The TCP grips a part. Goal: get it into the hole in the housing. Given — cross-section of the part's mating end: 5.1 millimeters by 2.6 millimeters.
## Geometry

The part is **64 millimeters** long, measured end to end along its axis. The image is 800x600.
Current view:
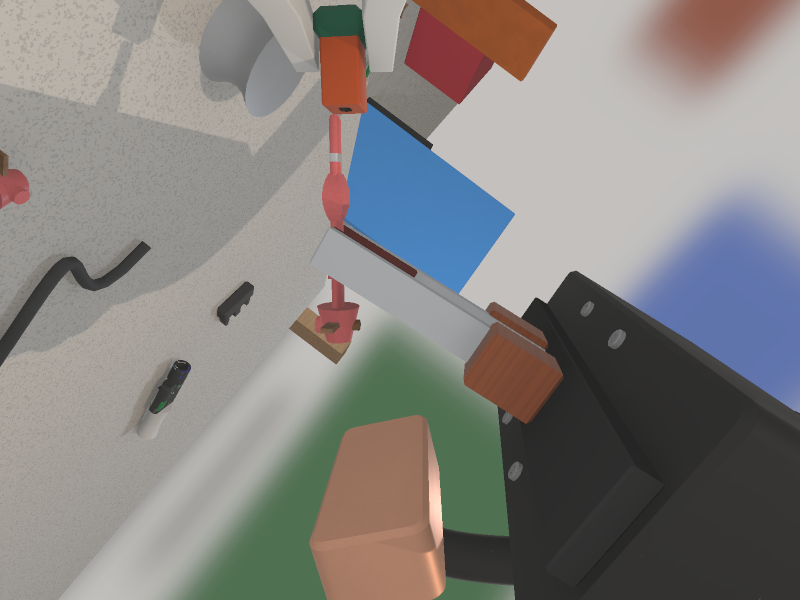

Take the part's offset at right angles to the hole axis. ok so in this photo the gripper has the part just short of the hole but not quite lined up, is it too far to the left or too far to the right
too far to the left

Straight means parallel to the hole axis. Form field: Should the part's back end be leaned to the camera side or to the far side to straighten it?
The back end should be leaned 2° to the camera side.

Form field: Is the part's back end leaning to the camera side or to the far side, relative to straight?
The back end leans 2° to the far side.
